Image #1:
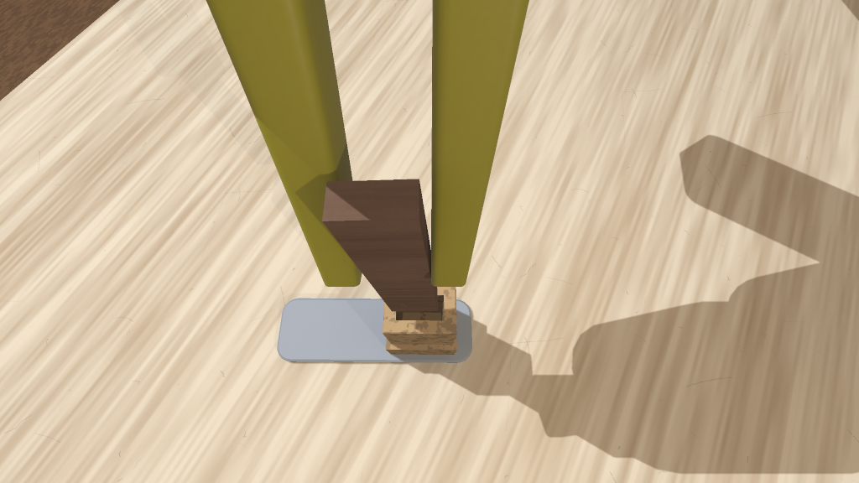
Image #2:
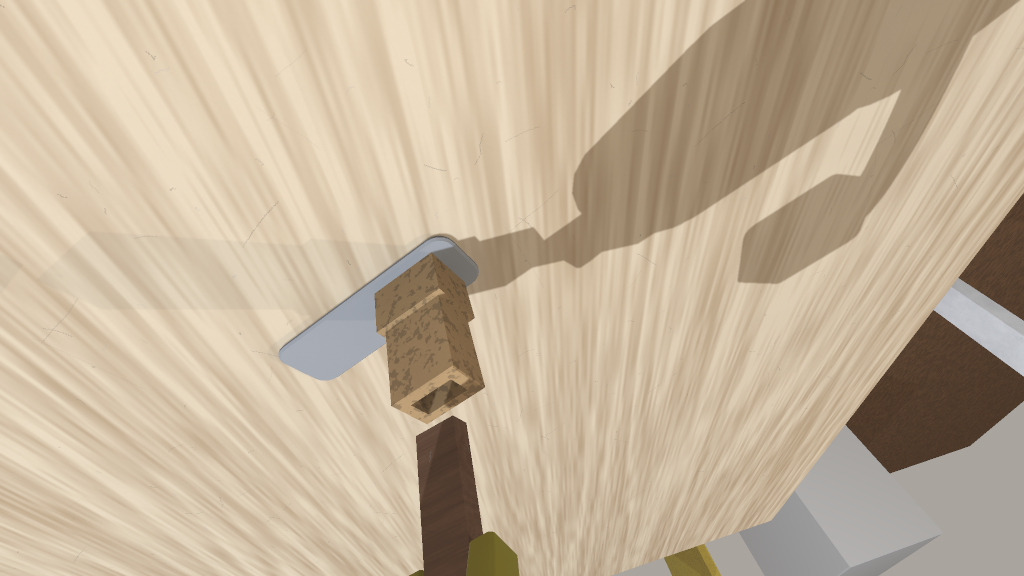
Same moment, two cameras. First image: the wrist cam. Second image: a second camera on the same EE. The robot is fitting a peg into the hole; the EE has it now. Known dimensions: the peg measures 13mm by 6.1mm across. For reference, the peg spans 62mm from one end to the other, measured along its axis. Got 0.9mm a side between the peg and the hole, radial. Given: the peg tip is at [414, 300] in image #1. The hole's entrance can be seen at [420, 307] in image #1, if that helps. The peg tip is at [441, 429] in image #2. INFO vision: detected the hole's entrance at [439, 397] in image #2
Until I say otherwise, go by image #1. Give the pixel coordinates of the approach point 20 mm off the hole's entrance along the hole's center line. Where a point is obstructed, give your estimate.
[418, 292]
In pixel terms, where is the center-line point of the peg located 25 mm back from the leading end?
[404, 276]
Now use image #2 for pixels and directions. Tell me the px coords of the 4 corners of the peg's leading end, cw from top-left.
[415, 436], [452, 415], [466, 422], [430, 442]
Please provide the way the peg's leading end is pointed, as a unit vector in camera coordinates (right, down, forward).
[-0.20, -0.67, 0.71]
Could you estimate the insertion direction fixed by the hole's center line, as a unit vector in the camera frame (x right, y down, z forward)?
[-0.26, -0.64, 0.72]
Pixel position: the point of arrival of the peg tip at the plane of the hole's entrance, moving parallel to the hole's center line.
[436, 399]
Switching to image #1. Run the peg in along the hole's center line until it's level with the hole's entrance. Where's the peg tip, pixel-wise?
[416, 307]
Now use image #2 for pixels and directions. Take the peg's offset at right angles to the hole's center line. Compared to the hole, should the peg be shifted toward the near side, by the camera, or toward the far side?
Toward the near side, 1 mm.
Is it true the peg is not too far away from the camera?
No
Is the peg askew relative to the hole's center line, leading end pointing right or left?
Right
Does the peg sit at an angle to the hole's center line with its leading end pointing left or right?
Right
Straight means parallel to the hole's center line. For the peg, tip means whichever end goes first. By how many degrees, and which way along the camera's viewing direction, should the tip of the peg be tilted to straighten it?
1.8° away from the camera
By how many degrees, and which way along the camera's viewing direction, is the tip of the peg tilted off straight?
1.8° toward the camera
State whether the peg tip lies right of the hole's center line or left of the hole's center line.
Left
